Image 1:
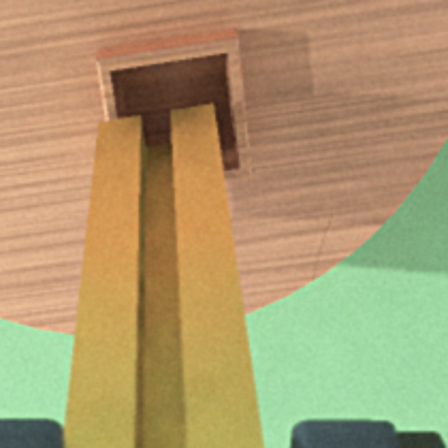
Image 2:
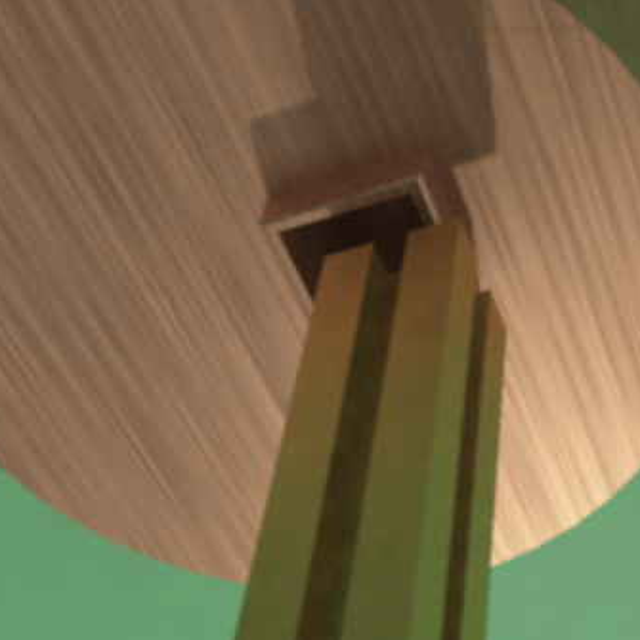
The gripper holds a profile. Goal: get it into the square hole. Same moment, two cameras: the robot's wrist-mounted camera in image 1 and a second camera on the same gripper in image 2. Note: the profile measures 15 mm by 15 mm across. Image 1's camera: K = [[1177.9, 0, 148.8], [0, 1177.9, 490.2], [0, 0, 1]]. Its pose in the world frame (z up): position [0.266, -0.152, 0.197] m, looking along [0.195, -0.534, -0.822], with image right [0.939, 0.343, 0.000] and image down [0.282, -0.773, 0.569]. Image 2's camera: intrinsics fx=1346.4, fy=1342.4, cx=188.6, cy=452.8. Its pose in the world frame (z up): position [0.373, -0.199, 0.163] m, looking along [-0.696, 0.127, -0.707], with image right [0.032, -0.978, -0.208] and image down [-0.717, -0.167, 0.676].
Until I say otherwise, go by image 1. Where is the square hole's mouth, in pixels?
(176, 120)
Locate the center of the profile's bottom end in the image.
(164, 169)
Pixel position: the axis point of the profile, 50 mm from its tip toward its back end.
(169, 345)
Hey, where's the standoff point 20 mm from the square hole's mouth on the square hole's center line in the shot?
(179, 173)
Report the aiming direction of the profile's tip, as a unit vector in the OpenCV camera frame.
[0.00, -0.57, 0.82]
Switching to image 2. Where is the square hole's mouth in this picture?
(368, 269)
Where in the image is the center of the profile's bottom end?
(416, 293)
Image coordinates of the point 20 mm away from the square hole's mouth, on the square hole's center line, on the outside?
(345, 385)
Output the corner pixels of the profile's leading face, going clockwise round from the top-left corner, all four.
(324, 257), (459, 217), (507, 328), (377, 361)
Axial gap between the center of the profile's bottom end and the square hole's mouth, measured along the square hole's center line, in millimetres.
3.4 mm
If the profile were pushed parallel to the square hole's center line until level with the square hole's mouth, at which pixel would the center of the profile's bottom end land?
(419, 274)
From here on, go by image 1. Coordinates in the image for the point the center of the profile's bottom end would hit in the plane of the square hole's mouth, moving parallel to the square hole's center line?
(164, 160)
